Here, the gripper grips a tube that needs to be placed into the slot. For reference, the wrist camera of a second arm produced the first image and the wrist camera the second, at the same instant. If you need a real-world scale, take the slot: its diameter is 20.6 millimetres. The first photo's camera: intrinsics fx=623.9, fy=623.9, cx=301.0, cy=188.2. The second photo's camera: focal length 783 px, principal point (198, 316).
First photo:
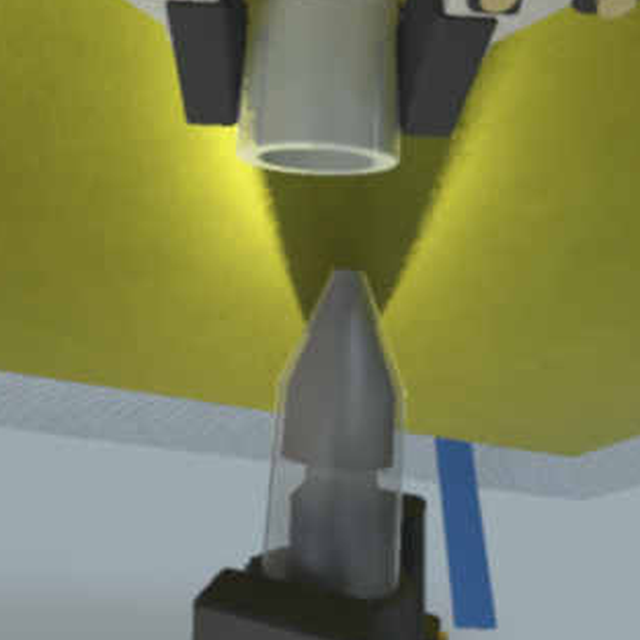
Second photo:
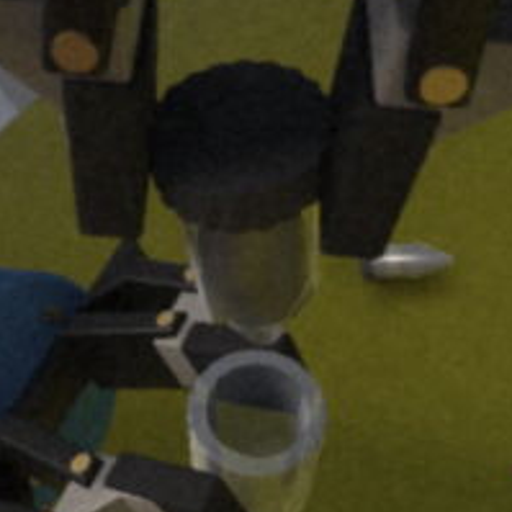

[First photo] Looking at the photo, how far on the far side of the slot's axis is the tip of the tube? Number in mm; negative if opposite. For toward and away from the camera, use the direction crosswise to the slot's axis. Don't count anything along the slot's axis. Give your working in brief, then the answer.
The first photo: tip at (348, 271), slot at (317, 160)
The second photo: tip at (263, 333), slot at (257, 409)
Let g be the gap along the axis, d the offset away from the first photo's camera, and s the offset to the right in the first photo
s ≈ 6.1 mm
In the first photo it looks 17.9 mm out along the axis: 0.98 g + 0.19 d - 0.01 s = 17.9
In the second photo it looks 0.0 mm across the axis (right is positive): 0.97 d + 0.25 s = 0.0
Solving: g = 18.6 mm, d = -1.6 mm
Answer: -1.6
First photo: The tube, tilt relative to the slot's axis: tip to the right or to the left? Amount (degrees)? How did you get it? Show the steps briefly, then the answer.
Tip at (348, 271)
30 mm back along its center line: (336, 467)
If it were straight, that would be at (341, 463)
The difference has a component of 5.8 px to the left
At about 6.46 px/mm, that's 5.8 / 6.46 = 0.9 mm
Its rear end leans asin(0.9 / 30) = 2° that way, so its tip points to the right
Answer: right, 2°
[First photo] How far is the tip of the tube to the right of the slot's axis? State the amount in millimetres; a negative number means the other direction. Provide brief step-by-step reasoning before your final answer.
Tip at (348, 271), slot at (317, 160)
Gap along the axis ≈ 18.5 mm
Pushed straight in, it lands at (352, 160)
Its miss has a component of 35.9 px to the right
Scale that way ≈ 5.89 px/mm
Offset = 35.9 / 5.89 = 6.1 mm
Answer: 6.1
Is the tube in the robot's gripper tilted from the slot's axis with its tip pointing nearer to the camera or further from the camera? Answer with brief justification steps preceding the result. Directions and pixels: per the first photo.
If it were straight, the tube would be seen about 89° from end-on
It's seen about 83° from end-on
Its rear end leans 89 - 83 = 6° nearer to the camera, so its tip points further from the camera
Answer: further
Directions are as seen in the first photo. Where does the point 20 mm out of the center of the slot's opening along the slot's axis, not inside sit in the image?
(311, 278)
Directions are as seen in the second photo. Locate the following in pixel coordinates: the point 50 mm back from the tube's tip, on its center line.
(239, 133)
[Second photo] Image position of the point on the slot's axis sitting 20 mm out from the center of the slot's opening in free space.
(261, 359)
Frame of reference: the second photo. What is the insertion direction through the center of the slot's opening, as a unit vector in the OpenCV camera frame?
[0.03, 0.54, 0.84]
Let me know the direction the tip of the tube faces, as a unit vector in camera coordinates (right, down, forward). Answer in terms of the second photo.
[0.13, 0.54, 0.83]
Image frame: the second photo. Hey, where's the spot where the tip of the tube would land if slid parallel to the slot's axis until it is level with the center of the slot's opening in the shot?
(259, 381)
